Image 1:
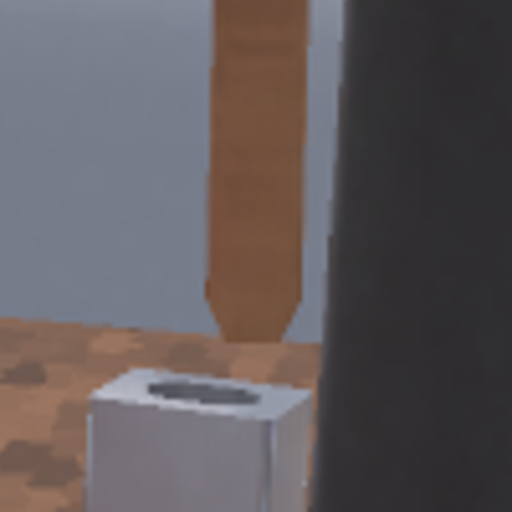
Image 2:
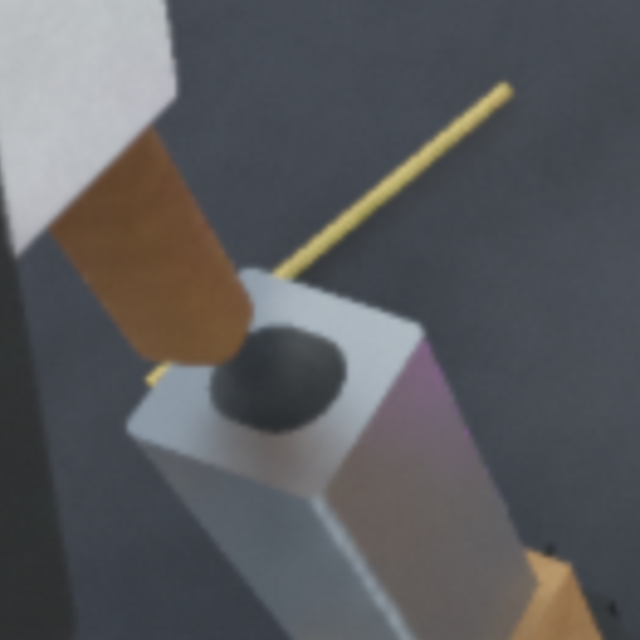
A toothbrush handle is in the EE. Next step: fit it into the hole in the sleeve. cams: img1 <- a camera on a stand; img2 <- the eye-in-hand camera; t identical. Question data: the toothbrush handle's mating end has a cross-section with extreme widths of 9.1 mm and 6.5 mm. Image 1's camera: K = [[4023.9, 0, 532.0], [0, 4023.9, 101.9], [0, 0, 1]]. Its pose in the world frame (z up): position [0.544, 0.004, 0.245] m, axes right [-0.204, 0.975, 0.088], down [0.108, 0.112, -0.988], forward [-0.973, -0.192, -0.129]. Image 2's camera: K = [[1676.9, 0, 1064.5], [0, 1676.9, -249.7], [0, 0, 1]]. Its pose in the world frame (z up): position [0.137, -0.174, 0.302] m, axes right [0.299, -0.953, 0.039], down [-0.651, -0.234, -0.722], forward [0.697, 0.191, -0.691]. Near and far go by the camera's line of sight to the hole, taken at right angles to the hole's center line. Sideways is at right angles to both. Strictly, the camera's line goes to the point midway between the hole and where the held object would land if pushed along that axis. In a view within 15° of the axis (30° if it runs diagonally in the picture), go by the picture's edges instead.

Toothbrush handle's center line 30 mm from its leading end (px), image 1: (260, 26)
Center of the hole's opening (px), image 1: (203, 393)
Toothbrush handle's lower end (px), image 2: (206, 343)
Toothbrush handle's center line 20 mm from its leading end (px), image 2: (129, 224)
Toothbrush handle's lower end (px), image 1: (252, 341)
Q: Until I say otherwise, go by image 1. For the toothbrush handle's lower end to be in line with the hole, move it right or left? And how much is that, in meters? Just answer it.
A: Left, 0.0043 m
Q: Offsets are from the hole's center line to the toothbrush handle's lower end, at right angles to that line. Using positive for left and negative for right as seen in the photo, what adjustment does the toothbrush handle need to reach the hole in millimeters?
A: +4.3 mm
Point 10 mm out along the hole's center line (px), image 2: (242, 319)
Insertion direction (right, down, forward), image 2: [-0.04, 0.72, 0.69]
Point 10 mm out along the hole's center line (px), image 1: (211, 290)
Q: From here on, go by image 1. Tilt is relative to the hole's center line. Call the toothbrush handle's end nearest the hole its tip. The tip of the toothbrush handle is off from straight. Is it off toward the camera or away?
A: toward
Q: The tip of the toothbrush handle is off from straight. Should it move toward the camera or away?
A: away
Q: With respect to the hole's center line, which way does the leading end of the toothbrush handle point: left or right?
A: Right
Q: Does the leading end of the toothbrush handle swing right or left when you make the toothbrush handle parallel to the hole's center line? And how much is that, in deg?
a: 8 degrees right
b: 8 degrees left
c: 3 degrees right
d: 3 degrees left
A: d
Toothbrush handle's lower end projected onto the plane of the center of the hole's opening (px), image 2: (227, 374)
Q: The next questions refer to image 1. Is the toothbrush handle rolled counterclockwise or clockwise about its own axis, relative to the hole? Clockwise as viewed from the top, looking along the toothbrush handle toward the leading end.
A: Counterclockwise
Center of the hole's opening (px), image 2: (278, 377)
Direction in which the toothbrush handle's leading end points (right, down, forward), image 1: [-0.03, 1.00, 0.09]
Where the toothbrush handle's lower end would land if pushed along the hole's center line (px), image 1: (248, 397)
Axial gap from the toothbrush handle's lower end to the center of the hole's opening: 0.0054 m
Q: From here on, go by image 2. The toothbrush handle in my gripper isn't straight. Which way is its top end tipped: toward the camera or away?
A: Toward the camera.
